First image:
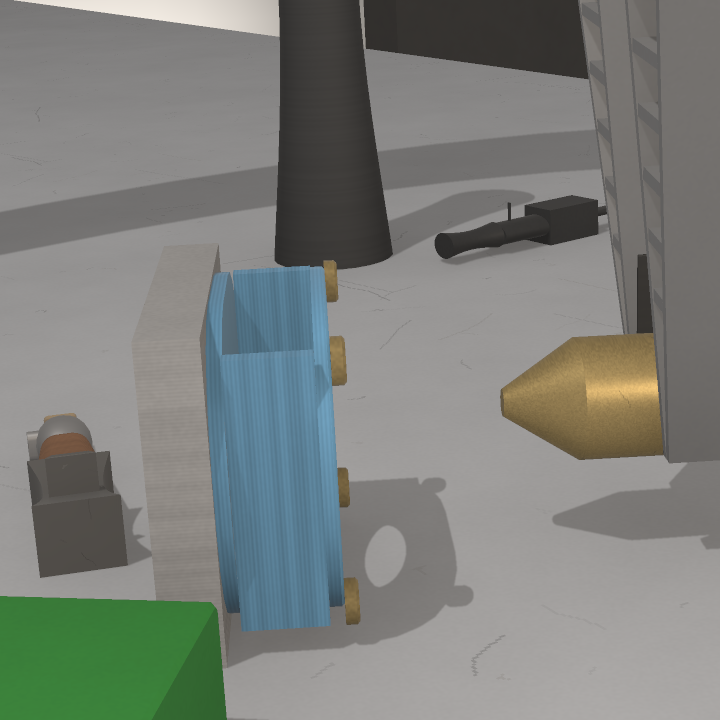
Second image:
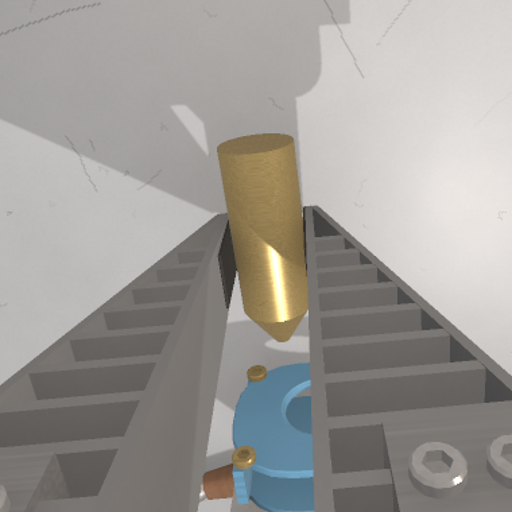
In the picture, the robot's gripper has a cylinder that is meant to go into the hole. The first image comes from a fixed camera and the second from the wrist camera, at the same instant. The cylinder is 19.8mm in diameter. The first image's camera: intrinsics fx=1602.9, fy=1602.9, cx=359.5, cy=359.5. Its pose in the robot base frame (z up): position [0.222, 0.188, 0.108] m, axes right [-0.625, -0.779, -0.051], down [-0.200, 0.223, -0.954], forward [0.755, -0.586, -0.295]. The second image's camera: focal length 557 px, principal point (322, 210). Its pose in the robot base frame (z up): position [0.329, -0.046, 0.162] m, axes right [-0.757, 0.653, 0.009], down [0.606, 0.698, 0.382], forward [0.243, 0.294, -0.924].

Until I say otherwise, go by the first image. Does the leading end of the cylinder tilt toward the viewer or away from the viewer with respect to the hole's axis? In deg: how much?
1° toward

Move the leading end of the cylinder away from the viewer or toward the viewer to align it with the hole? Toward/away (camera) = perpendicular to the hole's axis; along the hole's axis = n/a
toward
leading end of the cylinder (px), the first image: (502, 402)
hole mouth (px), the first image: (334, 442)
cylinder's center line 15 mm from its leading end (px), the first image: (594, 397)
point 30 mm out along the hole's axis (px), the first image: (527, 430)
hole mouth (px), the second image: (321, 404)
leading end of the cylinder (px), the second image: (282, 337)
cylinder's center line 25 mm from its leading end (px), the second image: (272, 262)
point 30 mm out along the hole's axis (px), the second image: (313, 324)
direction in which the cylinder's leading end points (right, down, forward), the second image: [0.09, 0.92, 0.37]
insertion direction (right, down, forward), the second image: [0.08, 0.92, 0.38]
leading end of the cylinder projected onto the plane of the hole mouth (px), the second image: (291, 410)
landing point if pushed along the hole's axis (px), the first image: (332, 413)

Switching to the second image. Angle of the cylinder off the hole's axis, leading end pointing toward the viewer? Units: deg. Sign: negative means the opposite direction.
+1

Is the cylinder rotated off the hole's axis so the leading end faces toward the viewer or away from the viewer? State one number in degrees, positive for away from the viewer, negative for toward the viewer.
-1

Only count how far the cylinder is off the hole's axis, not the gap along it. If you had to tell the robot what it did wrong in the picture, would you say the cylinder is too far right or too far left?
I'd say it's too far left.
